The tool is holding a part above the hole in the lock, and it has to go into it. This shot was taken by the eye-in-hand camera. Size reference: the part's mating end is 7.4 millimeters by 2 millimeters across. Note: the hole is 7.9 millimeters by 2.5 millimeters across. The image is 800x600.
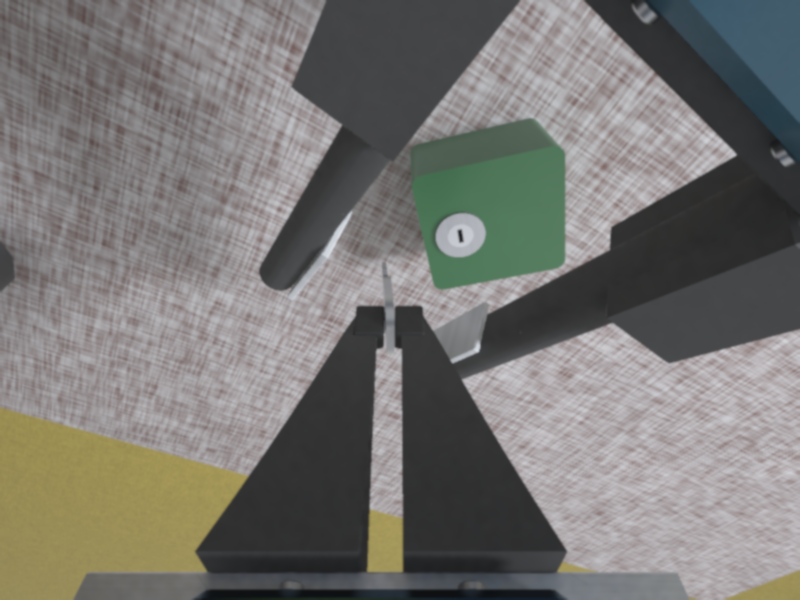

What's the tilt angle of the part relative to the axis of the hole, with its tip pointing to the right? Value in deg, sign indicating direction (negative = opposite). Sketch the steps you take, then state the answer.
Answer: Tip at (383, 264)
50 mm back along its center line: (390, 335)
If it were straight, that would be at (380, 337)
The difference has a component of 10.0 px to the right
At about 2.71 px/mm, that's 10.0 / 2.71 = 3.7 mm
Its back end leans asin(3.7 / 50) = 4° that way, so its tip points to the left
Answer: -4

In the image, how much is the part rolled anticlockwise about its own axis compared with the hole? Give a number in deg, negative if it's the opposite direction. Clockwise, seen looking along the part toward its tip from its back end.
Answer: -13

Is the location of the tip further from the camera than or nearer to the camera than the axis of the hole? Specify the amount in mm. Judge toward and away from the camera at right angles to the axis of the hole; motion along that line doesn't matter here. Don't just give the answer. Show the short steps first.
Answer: Tip at (383, 264), hole at (460, 236)
Gap along the axis ≈ 32.9 mm
Pushed straight in, it lands at (385, 229)
Its miss has a component of 13.9 px nearer to the camera
Scale that way ≈ 1.71 px/mm
Offset = 13.9 / 1.71 = 8.1 mm
Answer: Nearer, 8.1 mm

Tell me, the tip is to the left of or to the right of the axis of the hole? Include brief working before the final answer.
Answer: Tip at (383, 264), hole at (460, 236)
Gap along the axis ≈ 32.9 mm
Pushed straight in, it lands at (385, 229)
Its miss has a component of 74.1 px to the left
Scale that way ≈ 1.93 px/mm
Offset = 74.1 / 1.93 = 38.4 mm
Answer: Left
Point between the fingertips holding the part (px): (389, 312)
